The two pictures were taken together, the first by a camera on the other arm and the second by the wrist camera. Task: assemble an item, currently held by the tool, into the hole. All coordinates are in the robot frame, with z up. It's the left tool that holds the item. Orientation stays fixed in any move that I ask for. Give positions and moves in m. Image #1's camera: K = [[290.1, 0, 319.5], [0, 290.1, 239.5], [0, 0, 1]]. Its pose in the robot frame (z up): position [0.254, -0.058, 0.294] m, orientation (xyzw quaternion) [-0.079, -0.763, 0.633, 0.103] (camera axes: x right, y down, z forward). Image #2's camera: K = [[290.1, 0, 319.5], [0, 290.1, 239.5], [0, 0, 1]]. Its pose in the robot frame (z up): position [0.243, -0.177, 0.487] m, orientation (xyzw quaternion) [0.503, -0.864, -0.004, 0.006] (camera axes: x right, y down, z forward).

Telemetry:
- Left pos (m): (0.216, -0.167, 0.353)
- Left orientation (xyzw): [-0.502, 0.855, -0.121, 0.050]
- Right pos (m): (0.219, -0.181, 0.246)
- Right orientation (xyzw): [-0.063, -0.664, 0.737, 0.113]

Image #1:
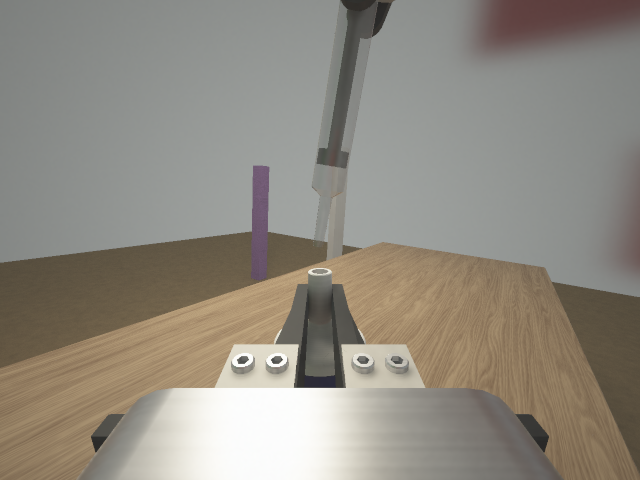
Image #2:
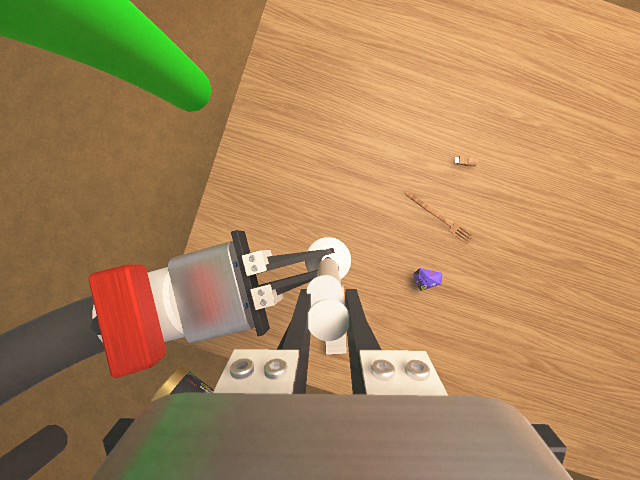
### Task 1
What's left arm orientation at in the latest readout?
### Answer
[-0.502, 0.855, -0.121, 0.050]
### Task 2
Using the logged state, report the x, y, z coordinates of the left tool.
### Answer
(0.216, -0.167, 0.353)
